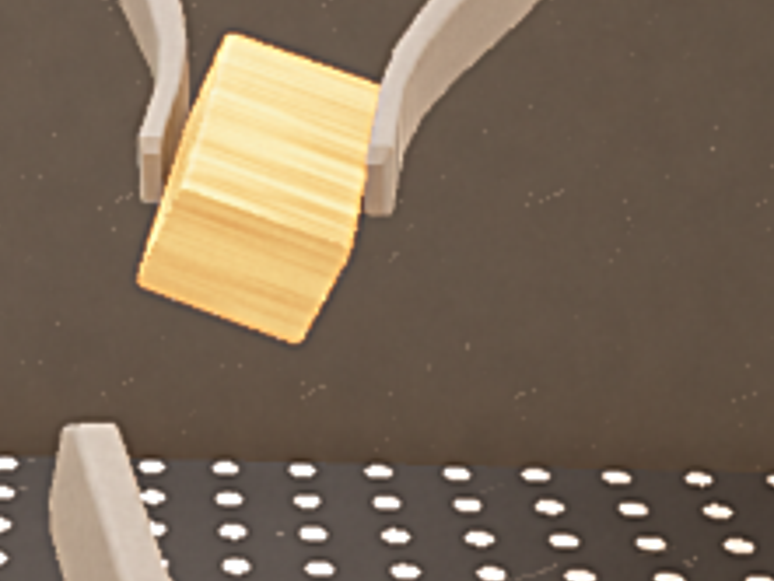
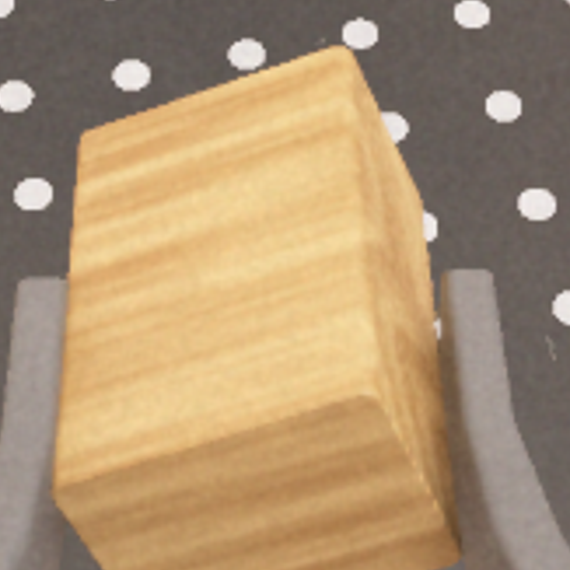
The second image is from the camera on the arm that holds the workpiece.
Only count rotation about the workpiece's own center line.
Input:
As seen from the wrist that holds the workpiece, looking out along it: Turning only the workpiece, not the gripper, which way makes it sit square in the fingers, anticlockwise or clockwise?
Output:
Clockwise

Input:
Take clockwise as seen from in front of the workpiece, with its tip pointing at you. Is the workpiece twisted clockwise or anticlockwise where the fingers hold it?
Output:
Clockwise

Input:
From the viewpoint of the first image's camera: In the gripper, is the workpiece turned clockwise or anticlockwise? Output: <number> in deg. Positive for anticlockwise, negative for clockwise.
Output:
-22

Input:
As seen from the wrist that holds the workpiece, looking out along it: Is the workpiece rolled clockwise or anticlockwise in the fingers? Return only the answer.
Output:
Anticlockwise
